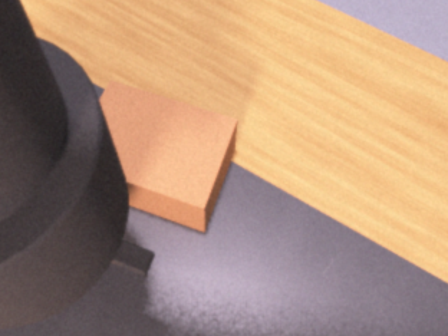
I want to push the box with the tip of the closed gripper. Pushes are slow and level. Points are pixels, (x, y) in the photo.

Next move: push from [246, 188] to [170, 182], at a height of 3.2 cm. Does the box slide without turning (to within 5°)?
No.
